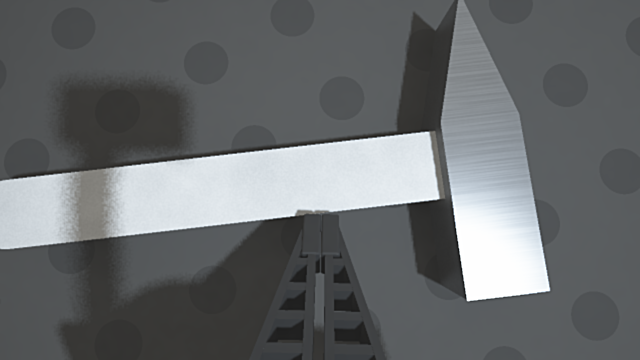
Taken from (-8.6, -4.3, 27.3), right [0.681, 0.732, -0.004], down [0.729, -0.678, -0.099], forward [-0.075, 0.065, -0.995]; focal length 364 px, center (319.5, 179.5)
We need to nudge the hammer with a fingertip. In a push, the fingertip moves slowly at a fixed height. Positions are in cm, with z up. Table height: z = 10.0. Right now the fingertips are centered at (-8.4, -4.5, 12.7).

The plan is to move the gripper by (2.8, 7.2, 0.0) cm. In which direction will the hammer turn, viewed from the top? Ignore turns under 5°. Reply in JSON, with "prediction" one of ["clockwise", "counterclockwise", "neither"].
{"prediction": "neither"}
